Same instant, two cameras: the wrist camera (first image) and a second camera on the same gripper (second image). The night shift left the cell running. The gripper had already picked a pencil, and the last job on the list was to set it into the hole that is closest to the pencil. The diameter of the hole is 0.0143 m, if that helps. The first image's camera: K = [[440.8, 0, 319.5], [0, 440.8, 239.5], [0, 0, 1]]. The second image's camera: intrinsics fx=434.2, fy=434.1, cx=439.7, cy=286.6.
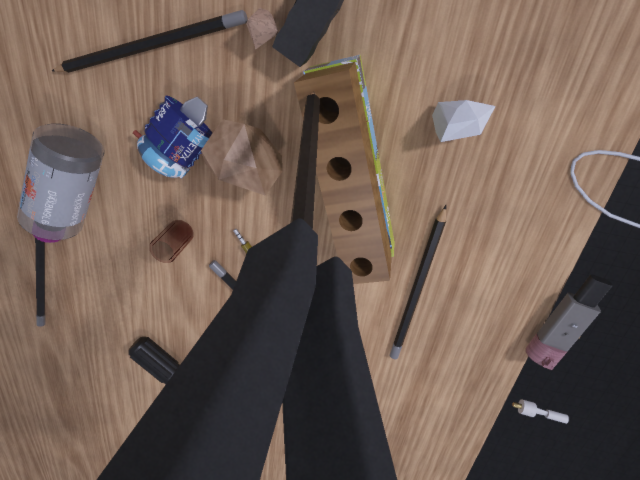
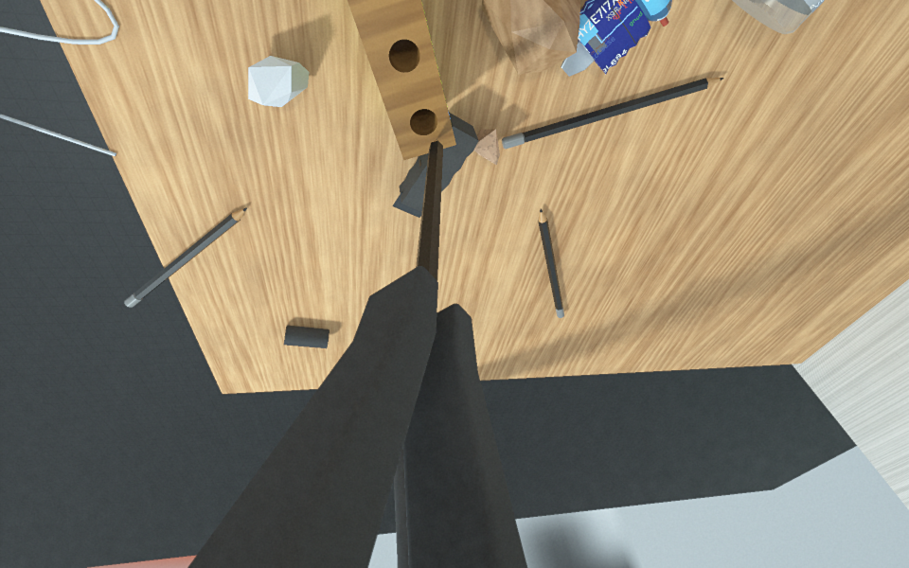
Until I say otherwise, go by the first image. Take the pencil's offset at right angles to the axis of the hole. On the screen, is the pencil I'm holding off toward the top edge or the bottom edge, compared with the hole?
top
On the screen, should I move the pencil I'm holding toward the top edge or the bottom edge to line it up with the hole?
bottom
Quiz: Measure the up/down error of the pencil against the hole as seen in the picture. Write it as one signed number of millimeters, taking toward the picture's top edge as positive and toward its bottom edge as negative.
+9.4 mm
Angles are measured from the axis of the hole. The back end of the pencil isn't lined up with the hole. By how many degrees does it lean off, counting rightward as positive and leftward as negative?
+9°
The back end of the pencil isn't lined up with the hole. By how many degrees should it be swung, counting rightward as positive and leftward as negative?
-9°
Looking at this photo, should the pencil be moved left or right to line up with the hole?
It should be moved right.
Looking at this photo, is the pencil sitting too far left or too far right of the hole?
It's sitting too far left.
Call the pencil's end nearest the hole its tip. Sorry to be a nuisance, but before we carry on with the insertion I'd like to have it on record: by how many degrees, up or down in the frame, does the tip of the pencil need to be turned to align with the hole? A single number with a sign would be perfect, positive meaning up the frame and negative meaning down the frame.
-9°
